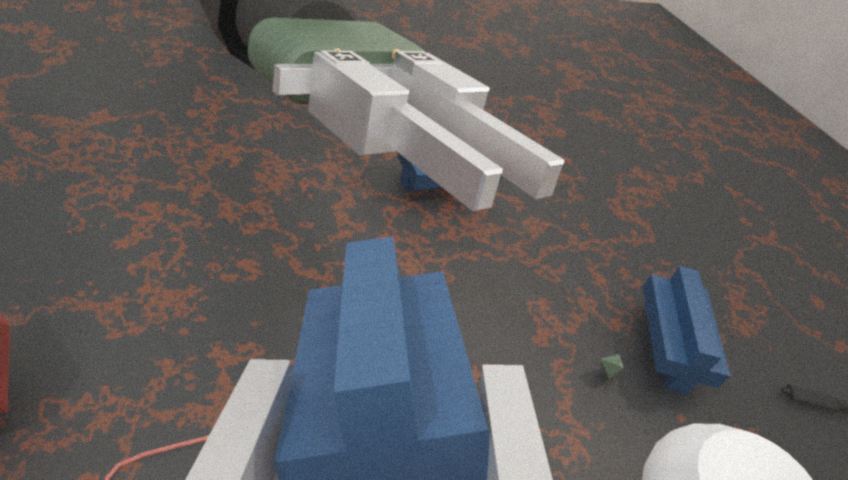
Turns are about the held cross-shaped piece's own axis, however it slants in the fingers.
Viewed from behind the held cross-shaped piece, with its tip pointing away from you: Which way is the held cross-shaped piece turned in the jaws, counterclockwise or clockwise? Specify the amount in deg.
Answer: counterclockwise, 7°

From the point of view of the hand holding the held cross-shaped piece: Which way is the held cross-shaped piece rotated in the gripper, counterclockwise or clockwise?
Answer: counterclockwise

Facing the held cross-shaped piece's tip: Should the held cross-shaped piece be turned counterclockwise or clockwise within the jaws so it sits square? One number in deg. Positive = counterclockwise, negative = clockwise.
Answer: 7

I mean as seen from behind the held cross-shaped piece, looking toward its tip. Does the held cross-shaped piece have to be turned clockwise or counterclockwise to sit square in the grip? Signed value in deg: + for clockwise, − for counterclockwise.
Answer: 7
